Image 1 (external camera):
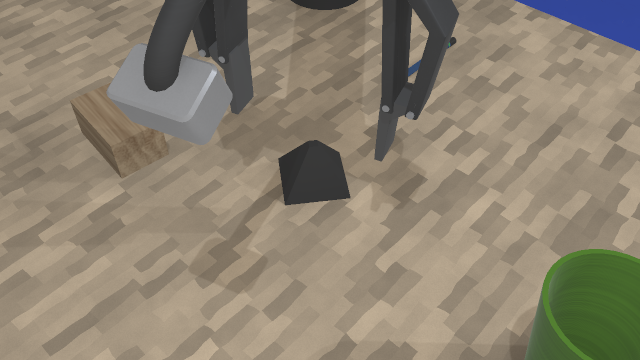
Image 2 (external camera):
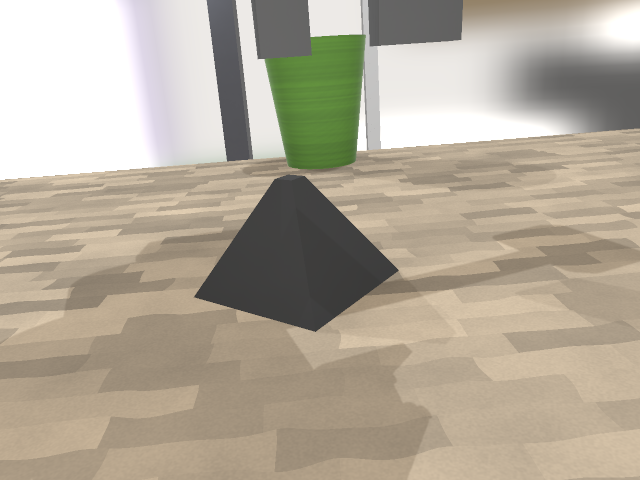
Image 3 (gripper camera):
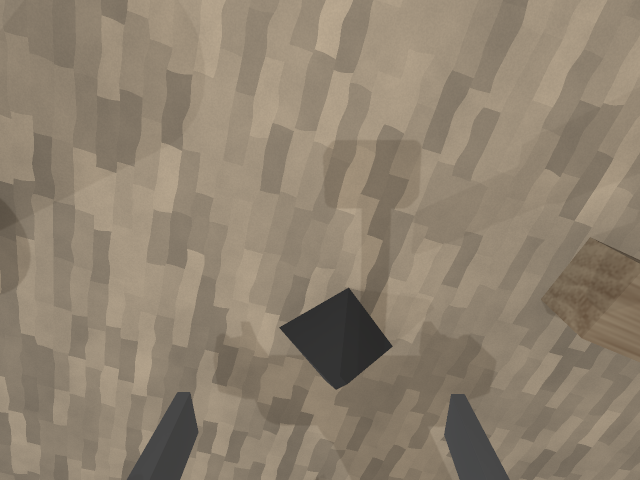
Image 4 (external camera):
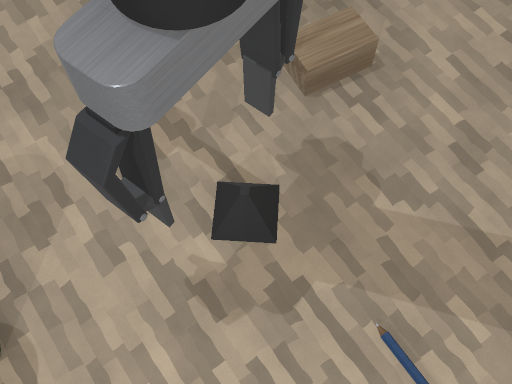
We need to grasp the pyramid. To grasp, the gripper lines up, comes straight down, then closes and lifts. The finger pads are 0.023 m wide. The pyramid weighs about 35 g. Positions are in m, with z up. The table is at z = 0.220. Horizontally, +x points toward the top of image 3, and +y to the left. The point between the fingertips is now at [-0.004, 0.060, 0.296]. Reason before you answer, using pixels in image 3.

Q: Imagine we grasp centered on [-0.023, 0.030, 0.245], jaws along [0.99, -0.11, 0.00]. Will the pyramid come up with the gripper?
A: Open fingertips: [361, 427] and [393, 283]
Their height above the table: 0.025 m
Way in: clear.
The fingers overlap it by 0.006 m from their tips.
They meet a corner or a slope.
That's too steep for friction to hold.
Answer: No
